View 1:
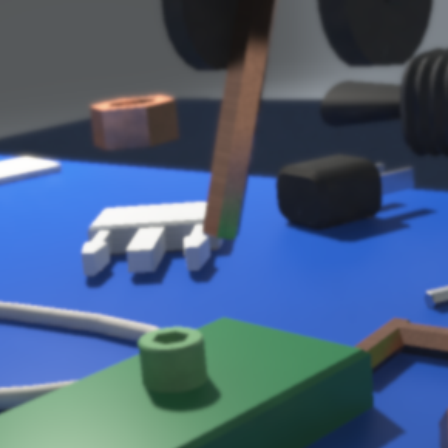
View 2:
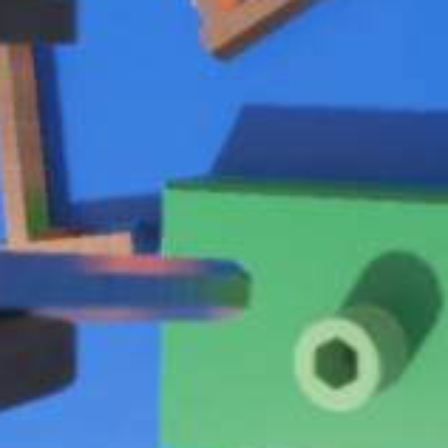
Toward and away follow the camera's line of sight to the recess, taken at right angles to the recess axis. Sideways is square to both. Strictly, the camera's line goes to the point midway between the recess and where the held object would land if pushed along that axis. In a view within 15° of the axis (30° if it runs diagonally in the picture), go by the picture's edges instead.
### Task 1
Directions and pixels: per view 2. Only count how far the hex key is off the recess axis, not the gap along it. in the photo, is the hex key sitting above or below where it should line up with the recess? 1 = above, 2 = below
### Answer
1
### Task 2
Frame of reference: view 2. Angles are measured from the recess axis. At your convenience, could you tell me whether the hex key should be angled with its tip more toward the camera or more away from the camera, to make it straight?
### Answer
Away
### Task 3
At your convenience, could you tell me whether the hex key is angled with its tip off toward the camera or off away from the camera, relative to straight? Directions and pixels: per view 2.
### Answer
Toward
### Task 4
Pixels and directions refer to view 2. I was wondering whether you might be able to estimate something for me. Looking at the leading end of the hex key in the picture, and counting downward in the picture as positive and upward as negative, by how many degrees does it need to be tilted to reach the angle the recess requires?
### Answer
-12°
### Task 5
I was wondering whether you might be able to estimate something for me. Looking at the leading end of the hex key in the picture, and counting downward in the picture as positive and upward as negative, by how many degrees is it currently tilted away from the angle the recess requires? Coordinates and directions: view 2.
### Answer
+12°
